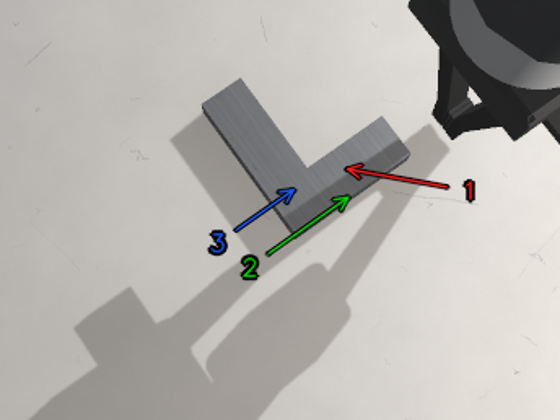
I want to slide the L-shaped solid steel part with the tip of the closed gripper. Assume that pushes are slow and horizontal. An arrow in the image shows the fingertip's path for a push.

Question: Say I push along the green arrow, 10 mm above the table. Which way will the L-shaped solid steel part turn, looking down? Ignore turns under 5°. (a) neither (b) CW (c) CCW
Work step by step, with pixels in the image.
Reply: The push goes from (268, 253) to (347, 197).
In the image, it goes mostly right.
The center of mass is at (300, 160).
The push's line passes below the center of mass.
Pushing right, below the center of mass, turns it counterclockwise.
Answer: c
